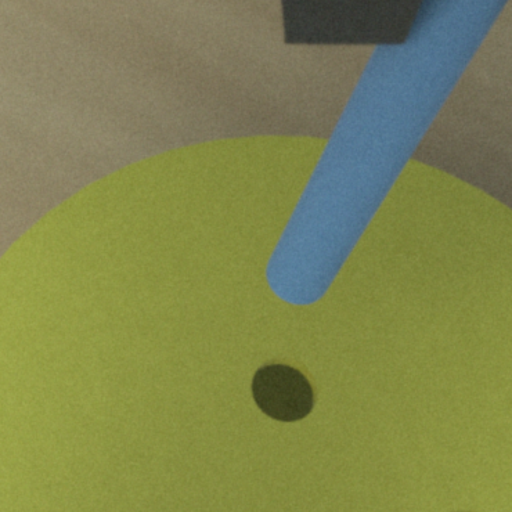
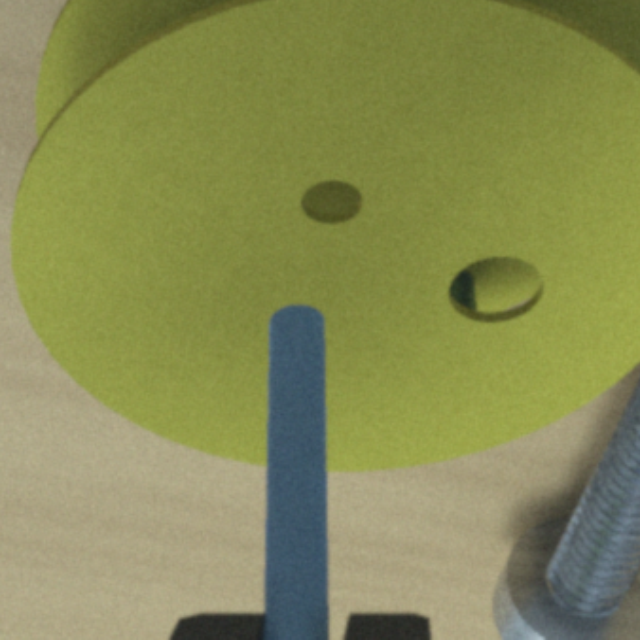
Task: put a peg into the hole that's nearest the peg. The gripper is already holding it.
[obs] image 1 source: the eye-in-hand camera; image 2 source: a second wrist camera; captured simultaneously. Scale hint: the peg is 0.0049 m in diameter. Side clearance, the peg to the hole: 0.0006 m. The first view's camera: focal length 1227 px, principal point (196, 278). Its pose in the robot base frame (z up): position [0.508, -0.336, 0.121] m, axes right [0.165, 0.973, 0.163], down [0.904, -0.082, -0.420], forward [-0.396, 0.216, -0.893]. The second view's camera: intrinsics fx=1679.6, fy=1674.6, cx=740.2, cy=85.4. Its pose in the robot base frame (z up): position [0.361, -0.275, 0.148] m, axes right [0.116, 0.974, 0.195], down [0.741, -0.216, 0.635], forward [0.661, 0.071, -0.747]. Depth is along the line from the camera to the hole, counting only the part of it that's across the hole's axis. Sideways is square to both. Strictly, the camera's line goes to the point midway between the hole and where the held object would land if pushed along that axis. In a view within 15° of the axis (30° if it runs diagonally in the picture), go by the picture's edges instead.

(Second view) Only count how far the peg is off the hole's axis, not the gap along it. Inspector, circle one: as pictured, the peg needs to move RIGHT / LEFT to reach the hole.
Right
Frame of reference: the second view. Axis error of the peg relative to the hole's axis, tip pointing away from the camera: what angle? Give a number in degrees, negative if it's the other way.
0
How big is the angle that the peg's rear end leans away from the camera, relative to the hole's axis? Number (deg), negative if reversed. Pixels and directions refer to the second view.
0
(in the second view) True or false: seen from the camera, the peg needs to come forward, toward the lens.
False
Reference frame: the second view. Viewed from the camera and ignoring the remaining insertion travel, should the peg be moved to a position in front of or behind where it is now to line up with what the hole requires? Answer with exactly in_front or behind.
behind
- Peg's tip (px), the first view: (298, 275)
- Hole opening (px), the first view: (284, 389)
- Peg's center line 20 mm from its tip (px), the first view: (376, 135)
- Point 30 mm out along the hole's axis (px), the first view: (387, 235)
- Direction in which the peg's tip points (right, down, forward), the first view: [-0.16, 0.42, 0.89]
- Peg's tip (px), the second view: (297, 323)
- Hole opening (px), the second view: (332, 202)
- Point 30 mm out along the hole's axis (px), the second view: (337, 440)
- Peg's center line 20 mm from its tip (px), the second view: (296, 504)
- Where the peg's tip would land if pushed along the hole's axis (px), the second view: (297, 187)
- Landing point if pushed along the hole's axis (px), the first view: (249, 361)
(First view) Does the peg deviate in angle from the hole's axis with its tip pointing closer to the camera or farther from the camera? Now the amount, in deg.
0°
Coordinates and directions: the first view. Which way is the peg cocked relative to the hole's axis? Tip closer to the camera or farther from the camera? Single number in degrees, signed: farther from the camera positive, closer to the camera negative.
0
